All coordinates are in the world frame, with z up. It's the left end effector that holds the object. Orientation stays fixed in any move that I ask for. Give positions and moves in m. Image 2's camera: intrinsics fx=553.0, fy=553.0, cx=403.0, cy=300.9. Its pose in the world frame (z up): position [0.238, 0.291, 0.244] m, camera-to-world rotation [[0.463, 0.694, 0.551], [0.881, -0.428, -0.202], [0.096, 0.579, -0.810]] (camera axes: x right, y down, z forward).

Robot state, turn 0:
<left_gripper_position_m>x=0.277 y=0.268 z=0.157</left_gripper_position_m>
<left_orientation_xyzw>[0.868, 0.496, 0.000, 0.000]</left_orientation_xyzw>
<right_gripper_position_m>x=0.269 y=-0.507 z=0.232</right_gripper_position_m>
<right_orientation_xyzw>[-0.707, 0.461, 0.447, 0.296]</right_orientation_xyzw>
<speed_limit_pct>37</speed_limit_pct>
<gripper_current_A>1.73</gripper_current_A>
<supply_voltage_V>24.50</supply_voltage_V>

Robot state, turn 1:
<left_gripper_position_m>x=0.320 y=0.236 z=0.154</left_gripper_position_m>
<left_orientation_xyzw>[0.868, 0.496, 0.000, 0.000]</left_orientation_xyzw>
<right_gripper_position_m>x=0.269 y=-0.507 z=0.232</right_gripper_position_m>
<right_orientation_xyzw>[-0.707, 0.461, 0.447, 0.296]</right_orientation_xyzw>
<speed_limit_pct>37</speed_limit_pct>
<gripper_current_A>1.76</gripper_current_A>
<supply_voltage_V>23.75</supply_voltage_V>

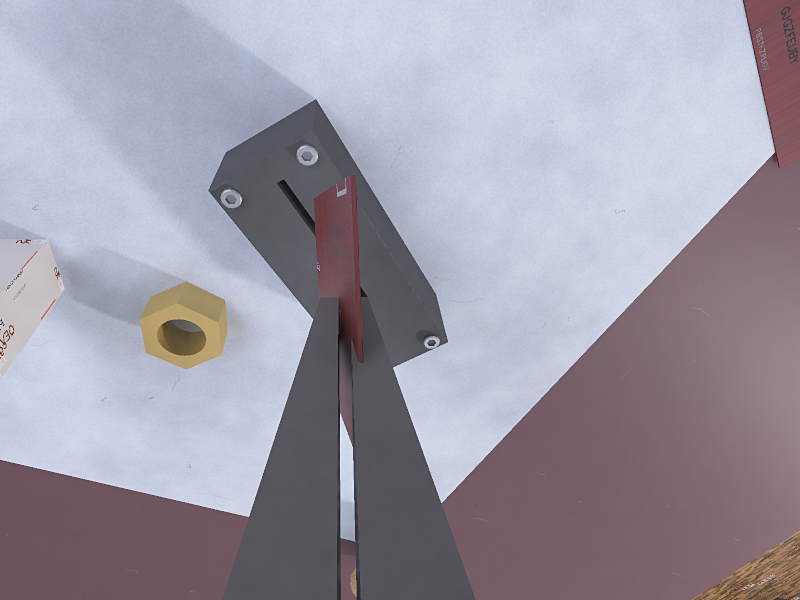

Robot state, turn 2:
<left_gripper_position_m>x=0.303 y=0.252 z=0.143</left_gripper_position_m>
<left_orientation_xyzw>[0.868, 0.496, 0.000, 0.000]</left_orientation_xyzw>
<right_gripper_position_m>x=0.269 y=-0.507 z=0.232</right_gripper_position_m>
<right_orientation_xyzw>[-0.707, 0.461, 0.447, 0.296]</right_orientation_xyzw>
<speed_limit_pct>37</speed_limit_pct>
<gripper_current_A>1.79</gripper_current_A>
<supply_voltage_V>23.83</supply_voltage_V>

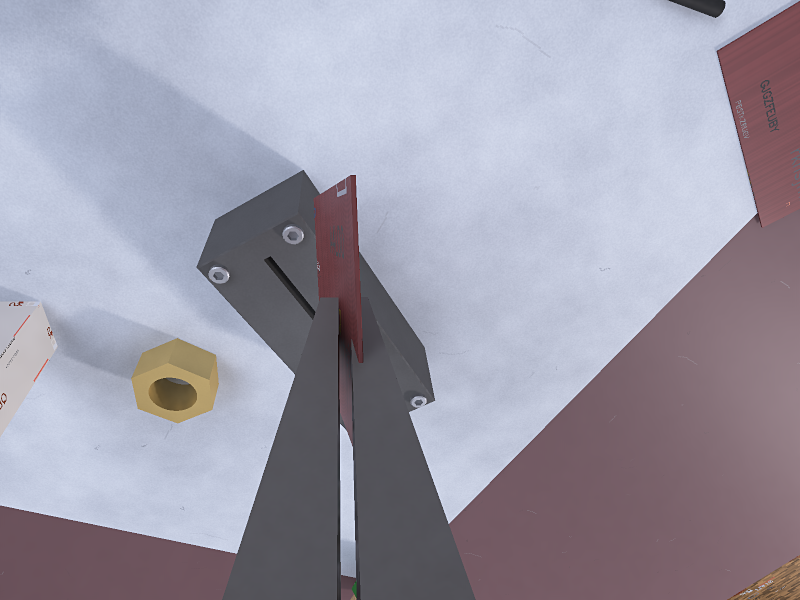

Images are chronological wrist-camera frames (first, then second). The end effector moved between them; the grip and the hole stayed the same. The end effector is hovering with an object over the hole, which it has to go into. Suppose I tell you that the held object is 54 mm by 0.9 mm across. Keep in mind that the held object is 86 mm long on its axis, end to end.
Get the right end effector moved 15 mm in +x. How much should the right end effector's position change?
x=0.015 y=0.000 z=0.000
